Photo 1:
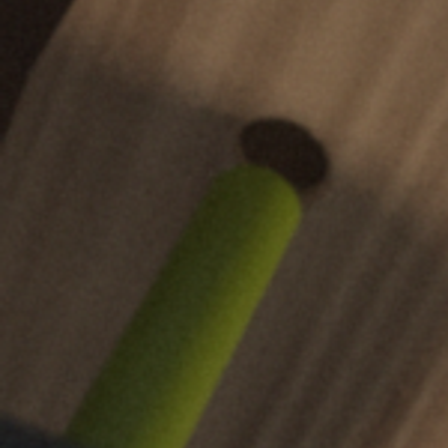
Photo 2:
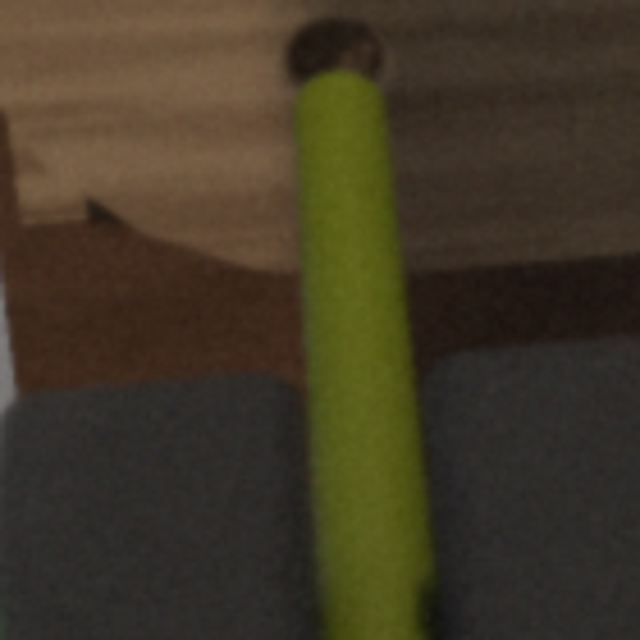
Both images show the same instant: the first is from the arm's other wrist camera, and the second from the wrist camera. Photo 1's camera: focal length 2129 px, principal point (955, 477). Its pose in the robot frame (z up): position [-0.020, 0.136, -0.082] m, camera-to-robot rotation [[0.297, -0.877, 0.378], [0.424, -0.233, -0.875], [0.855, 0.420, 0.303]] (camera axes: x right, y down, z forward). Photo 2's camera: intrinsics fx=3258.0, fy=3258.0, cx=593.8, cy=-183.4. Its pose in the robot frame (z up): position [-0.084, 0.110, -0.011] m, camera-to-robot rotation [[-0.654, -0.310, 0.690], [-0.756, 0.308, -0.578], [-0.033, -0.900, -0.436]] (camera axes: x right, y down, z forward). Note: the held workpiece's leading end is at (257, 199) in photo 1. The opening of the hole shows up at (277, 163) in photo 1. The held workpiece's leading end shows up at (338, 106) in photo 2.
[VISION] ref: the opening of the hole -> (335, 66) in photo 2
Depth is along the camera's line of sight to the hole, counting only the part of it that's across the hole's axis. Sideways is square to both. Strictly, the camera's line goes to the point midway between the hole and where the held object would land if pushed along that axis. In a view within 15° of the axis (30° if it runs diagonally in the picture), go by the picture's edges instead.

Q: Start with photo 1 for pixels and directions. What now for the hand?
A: It's lined up and straight, so push it straight in.

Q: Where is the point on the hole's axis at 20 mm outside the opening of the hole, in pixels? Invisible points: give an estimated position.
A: (146, 400)

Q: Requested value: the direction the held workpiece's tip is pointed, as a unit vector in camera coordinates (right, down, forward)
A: [0.00, -0.59, 0.81]

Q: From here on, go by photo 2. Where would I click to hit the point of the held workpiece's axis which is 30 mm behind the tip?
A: (372, 531)

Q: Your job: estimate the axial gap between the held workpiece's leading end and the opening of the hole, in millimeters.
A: 4 mm

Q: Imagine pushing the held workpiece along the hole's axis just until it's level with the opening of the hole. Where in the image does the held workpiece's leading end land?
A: (335, 66)

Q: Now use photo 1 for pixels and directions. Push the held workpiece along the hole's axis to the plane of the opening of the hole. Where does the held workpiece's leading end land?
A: (277, 163)
